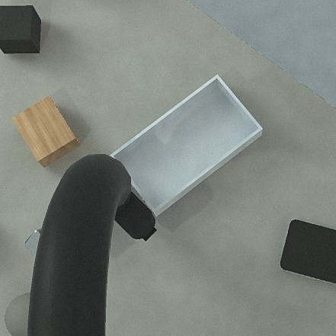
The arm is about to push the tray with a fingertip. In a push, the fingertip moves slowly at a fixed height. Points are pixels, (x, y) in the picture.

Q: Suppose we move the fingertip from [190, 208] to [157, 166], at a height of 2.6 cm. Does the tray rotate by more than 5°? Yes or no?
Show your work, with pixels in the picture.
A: In the picture, it goes mostly up.
The center of mass is at [187, 146].
The push's line passes left of the center of mass.
Pushing up, left of the center of mass, turns it clockwise.
Answer: Yes
